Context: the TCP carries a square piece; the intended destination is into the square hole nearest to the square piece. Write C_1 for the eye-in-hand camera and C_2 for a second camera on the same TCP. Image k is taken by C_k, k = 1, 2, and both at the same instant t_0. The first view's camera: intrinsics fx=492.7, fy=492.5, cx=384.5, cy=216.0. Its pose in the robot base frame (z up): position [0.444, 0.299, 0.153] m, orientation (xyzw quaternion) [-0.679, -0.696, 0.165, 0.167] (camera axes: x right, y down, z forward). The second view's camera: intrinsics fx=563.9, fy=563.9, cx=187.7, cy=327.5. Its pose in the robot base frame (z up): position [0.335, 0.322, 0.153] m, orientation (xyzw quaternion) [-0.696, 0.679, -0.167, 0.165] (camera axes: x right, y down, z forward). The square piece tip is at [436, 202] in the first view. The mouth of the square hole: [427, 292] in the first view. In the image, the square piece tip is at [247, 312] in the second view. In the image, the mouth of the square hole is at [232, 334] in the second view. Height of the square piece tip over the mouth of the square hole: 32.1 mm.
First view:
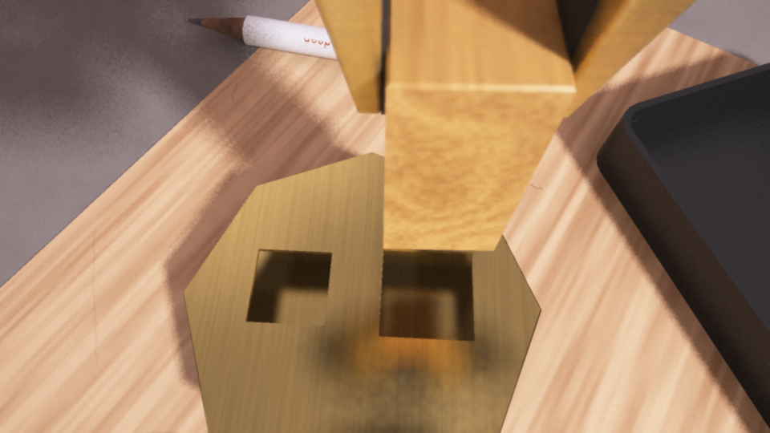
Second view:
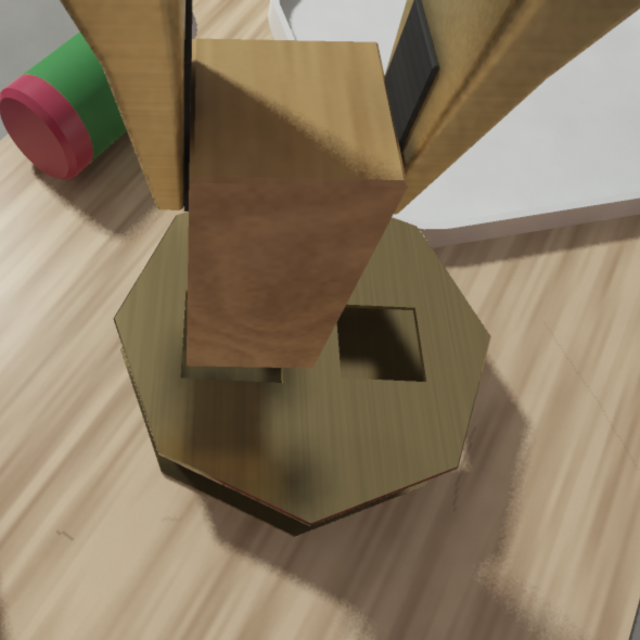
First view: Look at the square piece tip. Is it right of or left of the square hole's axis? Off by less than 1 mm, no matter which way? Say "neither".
left
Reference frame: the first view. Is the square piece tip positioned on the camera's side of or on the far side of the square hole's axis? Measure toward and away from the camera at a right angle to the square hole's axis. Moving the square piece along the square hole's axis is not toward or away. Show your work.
The first view: bottom at [436, 202], square hole at [427, 292]
The second view: bottom at [247, 312], square hole at [232, 334]
Let g be the gap along the axis, d the offset away from the first view's camera, and s the offset to the right in the first view
s ≈ -2.9 mm
In the first view it looks 20.5 mm out along the axis: 0.33 g + 0.94 d + 0.03 s = 20.5
In the second view it looks 4.8 mm out along the axis: 0.45 g - 0.89 d + 0.06 s = 4.8
Solving: g = 32.1 mm, d = 10.6 mm
So: far side
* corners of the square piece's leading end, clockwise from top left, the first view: [387, 159], [482, 161], [490, 249], [385, 247]
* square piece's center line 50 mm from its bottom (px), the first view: [473, 31]
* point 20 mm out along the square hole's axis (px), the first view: [434, 266]
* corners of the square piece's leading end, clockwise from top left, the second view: [191, 263], [300, 265], [309, 366], [189, 364]
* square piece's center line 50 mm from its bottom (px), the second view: [289, 117]
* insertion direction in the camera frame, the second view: [-0.01, 0.46, 0.89]
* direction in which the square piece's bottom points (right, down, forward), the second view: [-0.01, 0.46, 0.89]
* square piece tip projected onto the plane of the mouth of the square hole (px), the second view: [234, 373]
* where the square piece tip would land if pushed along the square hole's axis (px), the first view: [425, 255]
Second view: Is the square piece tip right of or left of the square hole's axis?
right
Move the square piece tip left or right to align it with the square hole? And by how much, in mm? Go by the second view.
left, 2.4 mm
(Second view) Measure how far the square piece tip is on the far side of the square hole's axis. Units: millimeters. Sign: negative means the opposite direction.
-10.8
